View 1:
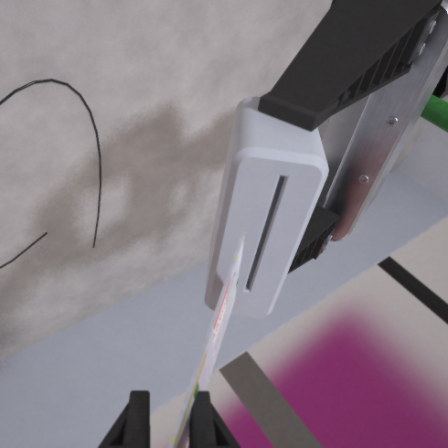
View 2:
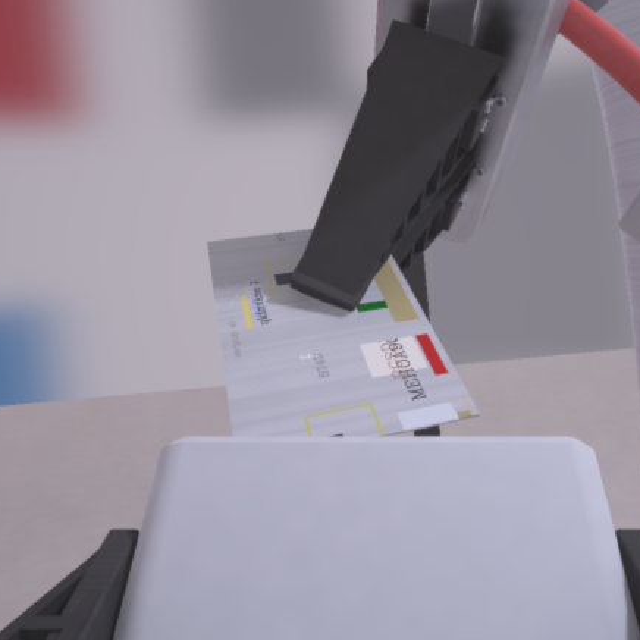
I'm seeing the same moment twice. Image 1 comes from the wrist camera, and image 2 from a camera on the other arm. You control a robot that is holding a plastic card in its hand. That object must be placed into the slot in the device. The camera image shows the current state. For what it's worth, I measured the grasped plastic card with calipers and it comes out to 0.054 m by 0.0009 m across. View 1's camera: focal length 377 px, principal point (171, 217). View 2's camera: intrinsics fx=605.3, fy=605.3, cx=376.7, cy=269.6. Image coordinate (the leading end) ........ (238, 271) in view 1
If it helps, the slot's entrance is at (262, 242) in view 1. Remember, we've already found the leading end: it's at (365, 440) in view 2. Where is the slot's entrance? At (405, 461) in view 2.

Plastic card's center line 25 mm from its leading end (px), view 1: (215, 340)
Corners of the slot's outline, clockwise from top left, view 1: (279, 178), (285, 179), (249, 290), (245, 289)
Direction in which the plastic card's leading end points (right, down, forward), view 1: [0.37, -0.79, 0.49]
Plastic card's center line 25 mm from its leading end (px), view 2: (337, 360)
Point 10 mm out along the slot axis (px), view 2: (404, 415)
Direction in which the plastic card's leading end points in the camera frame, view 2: [0.29, 0.57, -0.77]
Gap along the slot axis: 7.5 mm
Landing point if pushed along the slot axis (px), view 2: (364, 474)
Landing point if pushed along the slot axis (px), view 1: (238, 255)

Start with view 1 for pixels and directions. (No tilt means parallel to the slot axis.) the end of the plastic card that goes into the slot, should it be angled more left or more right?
left

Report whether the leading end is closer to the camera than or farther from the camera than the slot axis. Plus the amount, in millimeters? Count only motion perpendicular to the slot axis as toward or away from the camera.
6.8 mm farther

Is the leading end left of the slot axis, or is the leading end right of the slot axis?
Left

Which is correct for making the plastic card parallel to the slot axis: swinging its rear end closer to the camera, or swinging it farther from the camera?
Closer

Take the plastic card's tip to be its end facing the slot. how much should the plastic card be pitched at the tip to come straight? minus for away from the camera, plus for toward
-14.5°

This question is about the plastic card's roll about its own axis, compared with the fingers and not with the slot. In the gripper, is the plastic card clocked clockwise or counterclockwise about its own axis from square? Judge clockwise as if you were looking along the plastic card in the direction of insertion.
Counterclockwise

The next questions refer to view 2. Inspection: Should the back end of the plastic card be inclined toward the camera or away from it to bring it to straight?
The back end should be inclined 12.3° toward the camera.

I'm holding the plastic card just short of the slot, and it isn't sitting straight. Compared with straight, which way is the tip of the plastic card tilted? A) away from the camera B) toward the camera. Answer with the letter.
B
